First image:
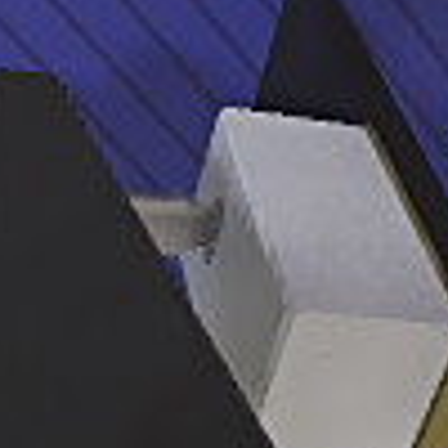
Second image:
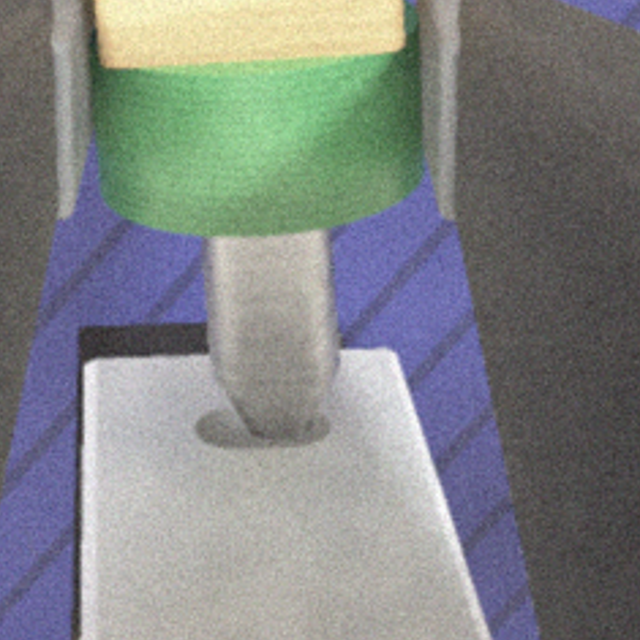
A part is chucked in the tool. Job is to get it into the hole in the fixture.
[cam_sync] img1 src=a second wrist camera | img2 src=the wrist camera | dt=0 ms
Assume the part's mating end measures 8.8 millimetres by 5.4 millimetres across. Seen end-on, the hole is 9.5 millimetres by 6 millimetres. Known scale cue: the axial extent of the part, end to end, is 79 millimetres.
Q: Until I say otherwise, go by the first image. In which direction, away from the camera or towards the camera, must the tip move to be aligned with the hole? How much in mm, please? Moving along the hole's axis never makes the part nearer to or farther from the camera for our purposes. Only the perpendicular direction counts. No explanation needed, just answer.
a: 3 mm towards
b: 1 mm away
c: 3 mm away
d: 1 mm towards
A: b

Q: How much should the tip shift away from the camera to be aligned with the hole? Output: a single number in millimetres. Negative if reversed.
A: +1

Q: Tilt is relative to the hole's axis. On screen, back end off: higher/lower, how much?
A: Lower, 3°

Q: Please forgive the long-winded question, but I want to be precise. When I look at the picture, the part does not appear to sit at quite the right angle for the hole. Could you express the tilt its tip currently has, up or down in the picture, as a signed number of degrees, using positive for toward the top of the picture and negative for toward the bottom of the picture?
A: +3°

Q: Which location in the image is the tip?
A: (214, 226)

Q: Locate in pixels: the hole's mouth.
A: (213, 229)

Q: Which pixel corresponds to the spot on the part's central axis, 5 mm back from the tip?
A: (175, 224)

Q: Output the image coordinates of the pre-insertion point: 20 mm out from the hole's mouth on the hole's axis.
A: (57, 210)

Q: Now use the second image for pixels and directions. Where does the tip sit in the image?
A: (279, 429)

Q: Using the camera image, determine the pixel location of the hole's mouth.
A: (262, 426)

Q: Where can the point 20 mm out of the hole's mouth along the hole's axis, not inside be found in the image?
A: (263, 156)

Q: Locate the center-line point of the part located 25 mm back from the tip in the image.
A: (256, 87)

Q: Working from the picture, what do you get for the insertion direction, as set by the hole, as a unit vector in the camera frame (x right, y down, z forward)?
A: [0.00, 0.97, 0.25]

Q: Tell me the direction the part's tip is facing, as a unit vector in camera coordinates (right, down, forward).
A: [0.06, 0.97, 0.25]

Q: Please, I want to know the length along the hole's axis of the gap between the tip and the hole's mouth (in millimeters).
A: 0 mm

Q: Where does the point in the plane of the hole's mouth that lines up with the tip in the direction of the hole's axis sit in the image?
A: (279, 433)

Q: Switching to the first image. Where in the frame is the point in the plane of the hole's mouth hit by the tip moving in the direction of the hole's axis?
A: (216, 226)

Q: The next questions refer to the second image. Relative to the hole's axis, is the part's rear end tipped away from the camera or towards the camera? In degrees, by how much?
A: 0 degrees
